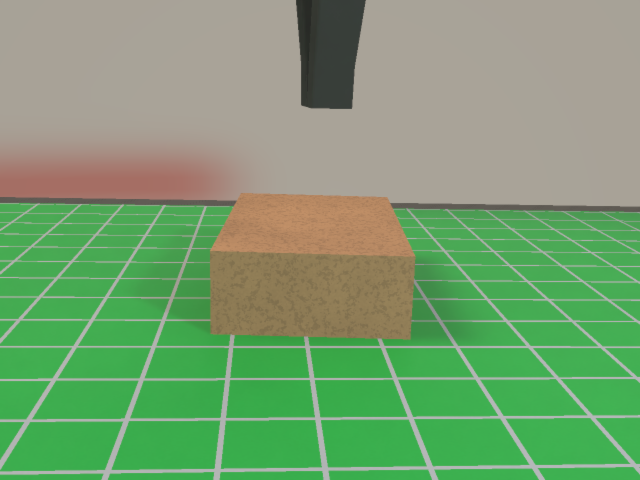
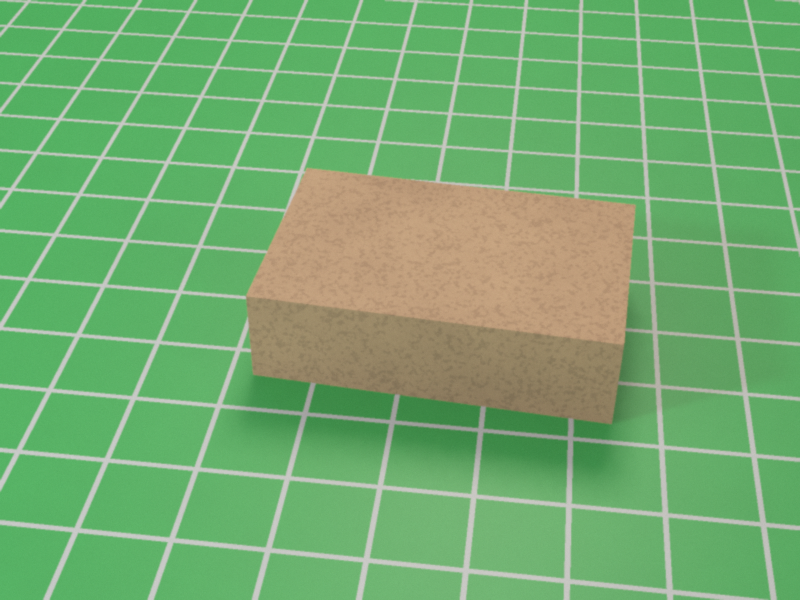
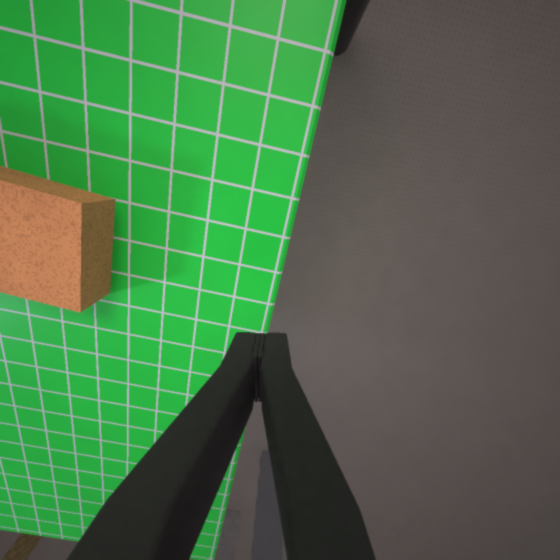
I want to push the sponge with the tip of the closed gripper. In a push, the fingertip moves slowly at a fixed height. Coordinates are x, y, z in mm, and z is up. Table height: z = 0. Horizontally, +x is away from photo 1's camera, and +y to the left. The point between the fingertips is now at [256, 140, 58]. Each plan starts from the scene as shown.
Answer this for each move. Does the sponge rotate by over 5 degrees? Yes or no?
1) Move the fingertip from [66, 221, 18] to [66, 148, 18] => Yes
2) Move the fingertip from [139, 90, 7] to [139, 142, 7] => Yes
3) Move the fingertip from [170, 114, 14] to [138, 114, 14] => Yes
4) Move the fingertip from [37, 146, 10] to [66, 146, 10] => No
